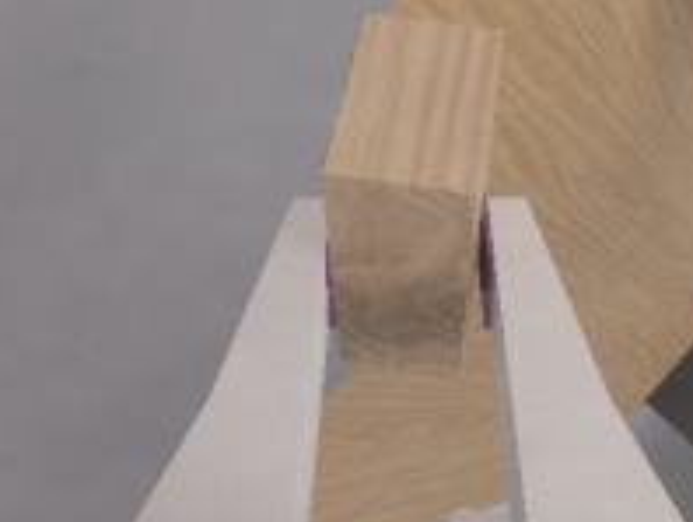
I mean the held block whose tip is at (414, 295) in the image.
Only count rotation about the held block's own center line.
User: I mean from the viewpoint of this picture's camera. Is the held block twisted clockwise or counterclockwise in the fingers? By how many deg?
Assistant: 9.5 degrees clockwise
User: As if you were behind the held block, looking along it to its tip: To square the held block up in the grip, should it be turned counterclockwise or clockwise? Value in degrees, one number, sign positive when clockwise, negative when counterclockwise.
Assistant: -9.5
